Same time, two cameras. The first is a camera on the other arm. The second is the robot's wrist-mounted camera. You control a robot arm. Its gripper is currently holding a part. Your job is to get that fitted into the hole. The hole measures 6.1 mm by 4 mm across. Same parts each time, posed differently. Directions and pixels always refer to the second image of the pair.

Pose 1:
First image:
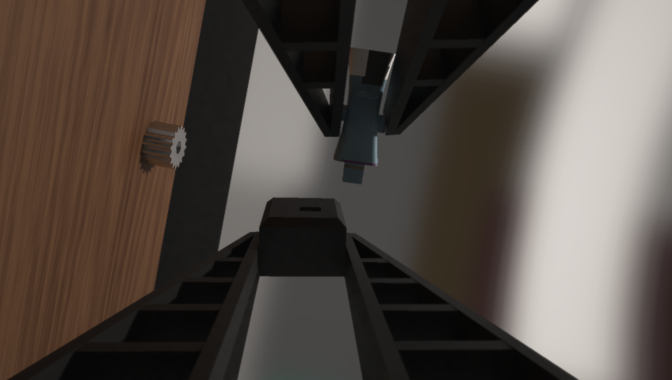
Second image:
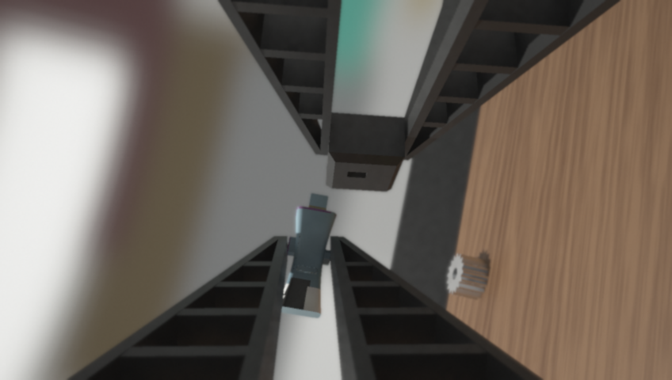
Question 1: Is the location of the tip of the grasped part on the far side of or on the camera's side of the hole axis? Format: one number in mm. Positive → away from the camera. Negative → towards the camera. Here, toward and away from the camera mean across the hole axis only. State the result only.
-0.5
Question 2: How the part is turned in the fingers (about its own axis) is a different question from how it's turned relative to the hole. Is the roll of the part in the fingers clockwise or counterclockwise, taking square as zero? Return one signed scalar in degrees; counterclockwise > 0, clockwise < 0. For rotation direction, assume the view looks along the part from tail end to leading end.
-3
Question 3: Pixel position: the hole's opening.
(356, 174)

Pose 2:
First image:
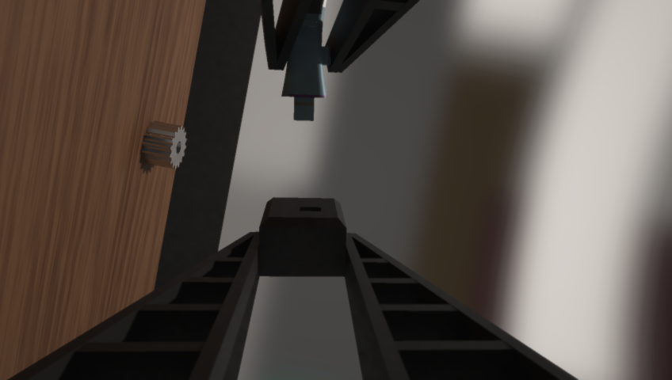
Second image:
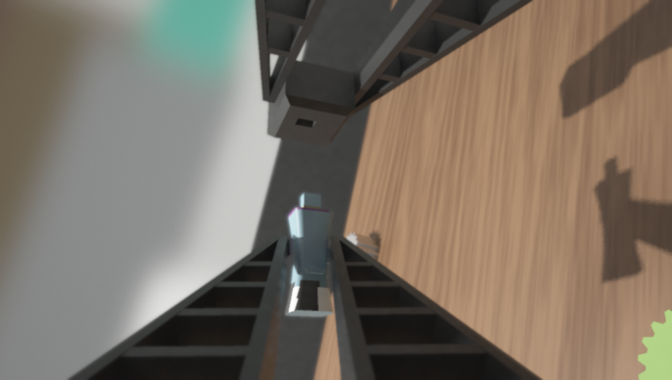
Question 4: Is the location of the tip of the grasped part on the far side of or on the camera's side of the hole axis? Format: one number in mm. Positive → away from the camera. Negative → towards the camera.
2.2
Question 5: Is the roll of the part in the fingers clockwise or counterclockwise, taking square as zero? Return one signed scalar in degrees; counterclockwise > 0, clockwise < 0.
-17
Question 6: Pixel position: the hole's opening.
(305, 123)

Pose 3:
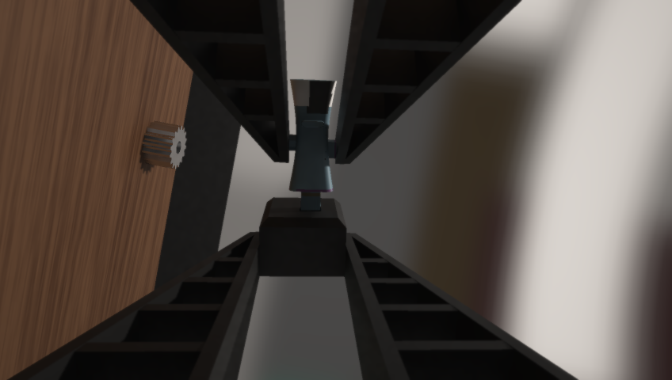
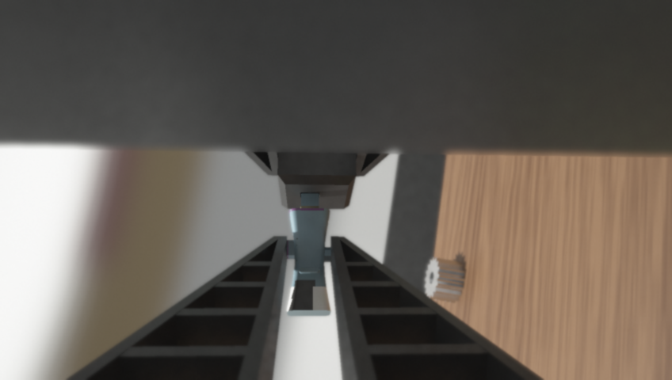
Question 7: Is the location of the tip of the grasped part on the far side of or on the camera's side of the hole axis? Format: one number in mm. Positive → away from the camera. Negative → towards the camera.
0.0
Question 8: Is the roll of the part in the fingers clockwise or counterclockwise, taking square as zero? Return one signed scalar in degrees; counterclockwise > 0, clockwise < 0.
0
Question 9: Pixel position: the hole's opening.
(310, 195)

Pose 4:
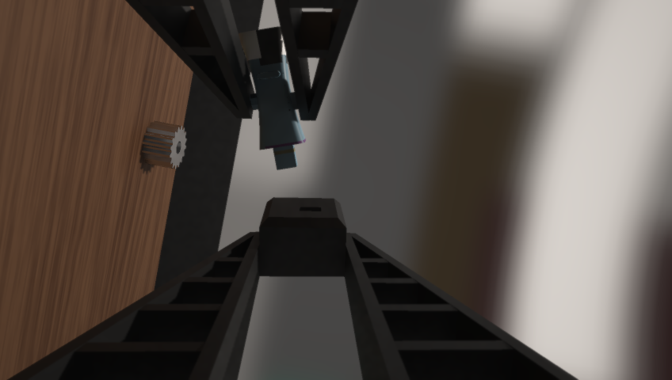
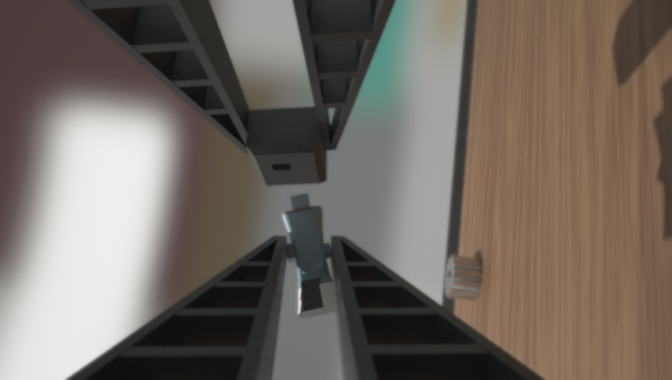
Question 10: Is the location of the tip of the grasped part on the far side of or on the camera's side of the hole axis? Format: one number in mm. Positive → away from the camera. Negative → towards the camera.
-3.4
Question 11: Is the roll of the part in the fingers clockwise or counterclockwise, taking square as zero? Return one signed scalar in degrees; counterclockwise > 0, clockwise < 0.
4
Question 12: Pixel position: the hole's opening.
(281, 167)
